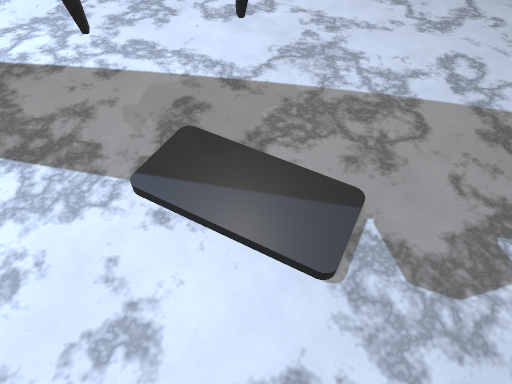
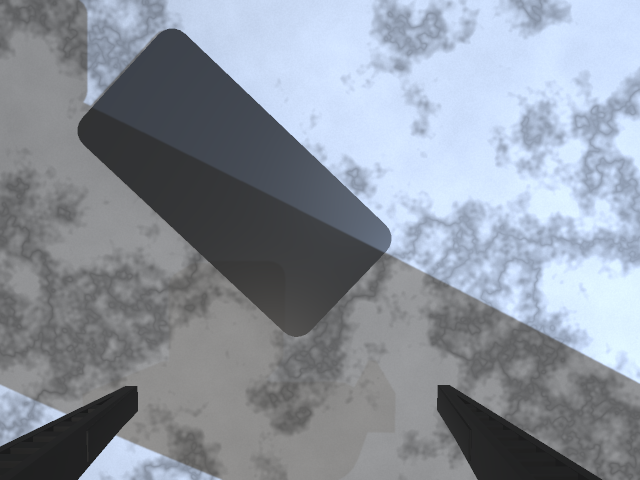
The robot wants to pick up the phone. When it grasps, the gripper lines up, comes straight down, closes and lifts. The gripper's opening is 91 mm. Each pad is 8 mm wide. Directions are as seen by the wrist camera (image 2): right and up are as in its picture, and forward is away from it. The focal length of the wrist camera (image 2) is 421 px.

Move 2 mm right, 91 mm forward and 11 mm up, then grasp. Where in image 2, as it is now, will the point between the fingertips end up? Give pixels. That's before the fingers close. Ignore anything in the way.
(304, 310)

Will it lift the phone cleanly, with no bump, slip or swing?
No.
